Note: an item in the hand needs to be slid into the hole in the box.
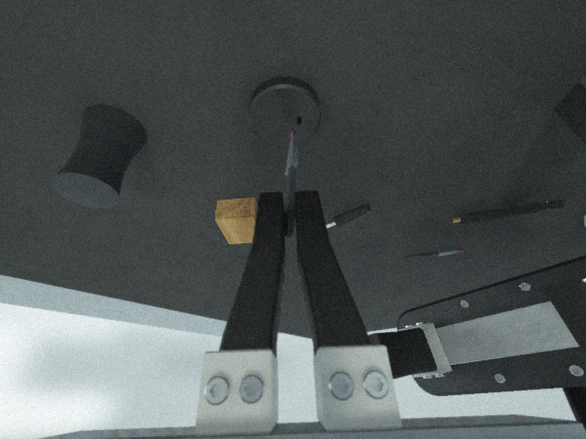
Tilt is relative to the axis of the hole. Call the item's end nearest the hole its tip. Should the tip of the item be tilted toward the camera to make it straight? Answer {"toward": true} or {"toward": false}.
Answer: {"toward": true}
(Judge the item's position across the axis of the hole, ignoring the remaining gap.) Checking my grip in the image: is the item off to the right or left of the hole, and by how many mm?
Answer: Left, 3 mm
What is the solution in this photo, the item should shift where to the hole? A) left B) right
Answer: B
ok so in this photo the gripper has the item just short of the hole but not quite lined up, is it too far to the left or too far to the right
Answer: too far to the left
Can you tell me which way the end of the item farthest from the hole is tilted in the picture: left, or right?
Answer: Left
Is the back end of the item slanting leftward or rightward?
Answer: It slants leftward.
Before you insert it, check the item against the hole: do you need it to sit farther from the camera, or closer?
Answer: Closer
